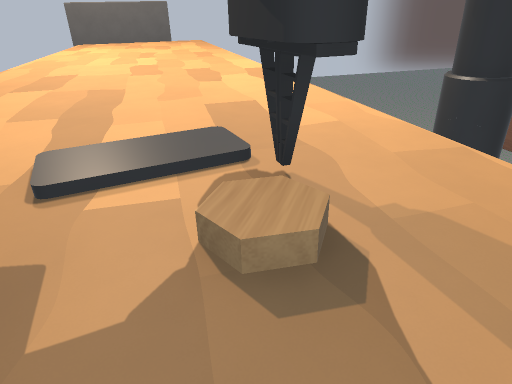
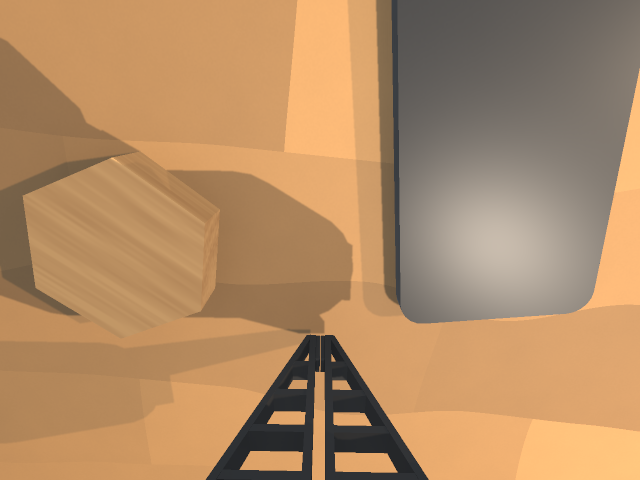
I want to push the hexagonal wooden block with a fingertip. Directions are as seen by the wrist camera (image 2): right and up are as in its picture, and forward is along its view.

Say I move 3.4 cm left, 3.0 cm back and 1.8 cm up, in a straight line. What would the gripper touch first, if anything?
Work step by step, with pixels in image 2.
Path of the gripper's tip: [320, 341] to [207, 311]
Height above the table: 0.6 cm to 2.8 cm
Nothing is in the way.
Answer: Nothing

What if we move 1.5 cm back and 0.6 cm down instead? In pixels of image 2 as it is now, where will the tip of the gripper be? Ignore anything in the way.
[320, 372]

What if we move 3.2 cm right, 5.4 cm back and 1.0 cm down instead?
[454, 451]

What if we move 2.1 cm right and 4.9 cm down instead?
[374, 465]
